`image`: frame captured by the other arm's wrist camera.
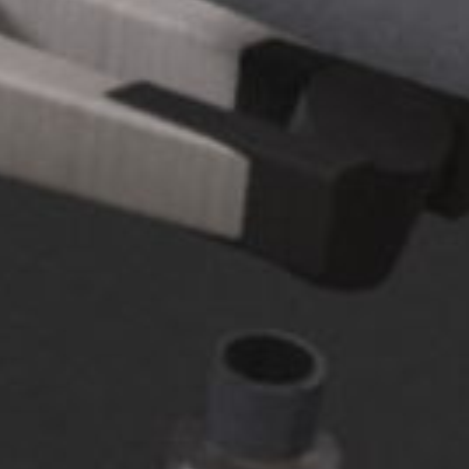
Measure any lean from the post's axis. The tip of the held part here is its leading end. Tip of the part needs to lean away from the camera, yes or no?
No
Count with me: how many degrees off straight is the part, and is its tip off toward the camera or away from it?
12 degrees, away from the camera.
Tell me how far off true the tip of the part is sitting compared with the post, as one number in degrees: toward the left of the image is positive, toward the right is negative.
12°
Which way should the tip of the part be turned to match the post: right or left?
Right
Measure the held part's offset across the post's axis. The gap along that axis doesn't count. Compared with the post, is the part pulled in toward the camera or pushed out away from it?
Pushed out
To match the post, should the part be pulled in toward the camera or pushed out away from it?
Pulled in
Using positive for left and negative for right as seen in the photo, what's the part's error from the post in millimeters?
-4.6 mm
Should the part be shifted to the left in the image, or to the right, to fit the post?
It should be shifted to the left.
